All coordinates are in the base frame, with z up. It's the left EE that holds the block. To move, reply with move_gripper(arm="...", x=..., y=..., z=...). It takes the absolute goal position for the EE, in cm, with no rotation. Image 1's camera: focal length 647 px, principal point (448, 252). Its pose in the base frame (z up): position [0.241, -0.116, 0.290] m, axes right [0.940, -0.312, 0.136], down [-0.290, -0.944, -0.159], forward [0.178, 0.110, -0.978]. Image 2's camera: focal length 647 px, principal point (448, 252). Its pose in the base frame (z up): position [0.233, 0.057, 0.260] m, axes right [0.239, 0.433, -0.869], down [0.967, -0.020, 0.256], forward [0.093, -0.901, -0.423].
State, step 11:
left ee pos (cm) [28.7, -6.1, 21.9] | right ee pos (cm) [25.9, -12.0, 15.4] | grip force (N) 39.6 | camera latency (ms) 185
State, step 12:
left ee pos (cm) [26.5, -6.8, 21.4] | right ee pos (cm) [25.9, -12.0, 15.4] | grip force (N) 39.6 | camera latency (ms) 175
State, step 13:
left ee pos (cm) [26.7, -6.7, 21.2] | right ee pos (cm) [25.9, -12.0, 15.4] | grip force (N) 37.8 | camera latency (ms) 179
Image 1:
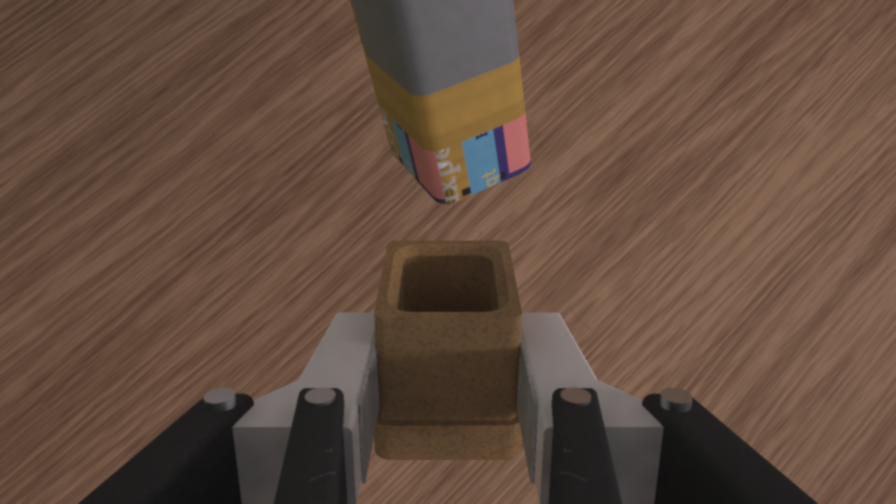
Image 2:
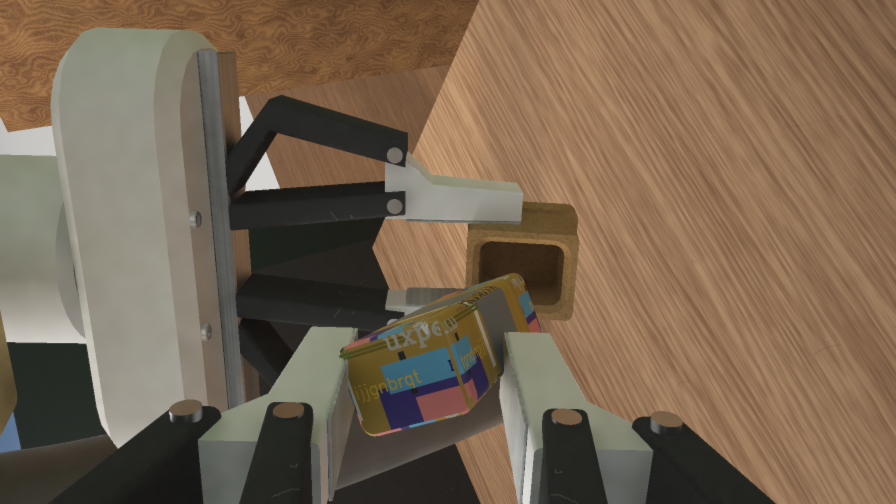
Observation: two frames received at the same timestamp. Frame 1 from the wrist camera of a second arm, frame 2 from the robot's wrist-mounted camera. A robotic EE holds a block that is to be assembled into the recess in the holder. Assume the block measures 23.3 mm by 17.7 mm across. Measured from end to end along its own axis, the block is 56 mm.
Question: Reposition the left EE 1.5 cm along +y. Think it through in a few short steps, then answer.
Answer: Now at [26.7, -6.7, 21.2]
Move by [0.0, 1.5, 0.0]
x: 26.7 + 0.0 = 26.7
y: -6.7 + 1.5 = -5.2
z: 21.2 + 0.0 = 21.2
Answer: move_gripper(arm="left", x=26.7, y=-5.2, z=21.2)
